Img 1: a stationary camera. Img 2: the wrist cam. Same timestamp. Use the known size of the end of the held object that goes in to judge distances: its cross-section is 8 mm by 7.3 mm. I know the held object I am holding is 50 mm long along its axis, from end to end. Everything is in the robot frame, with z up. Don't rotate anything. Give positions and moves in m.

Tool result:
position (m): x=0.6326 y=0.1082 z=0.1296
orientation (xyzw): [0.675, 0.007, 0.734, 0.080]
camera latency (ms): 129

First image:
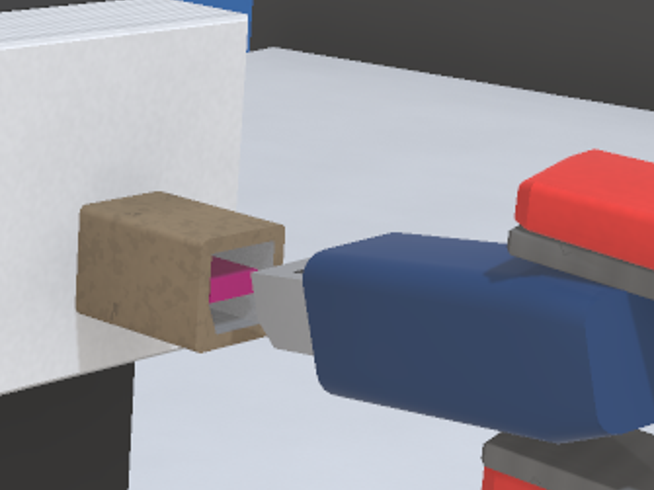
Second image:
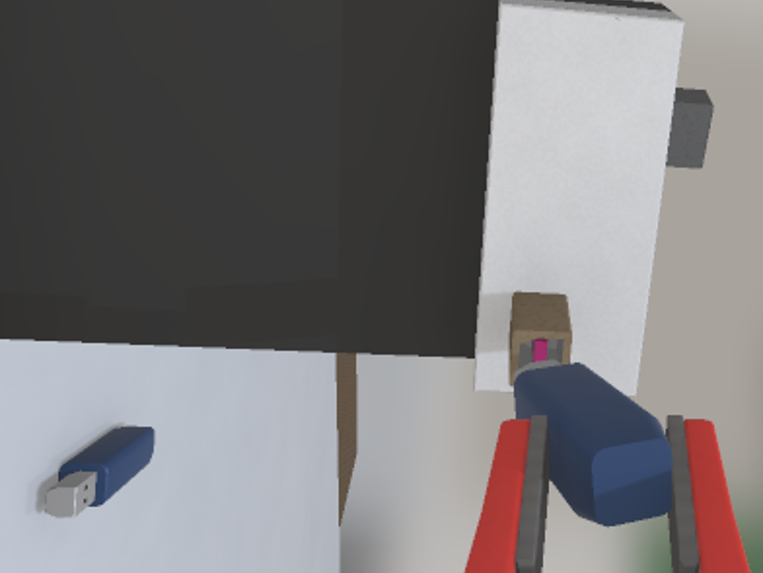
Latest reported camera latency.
129 ms
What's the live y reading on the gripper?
0.1082
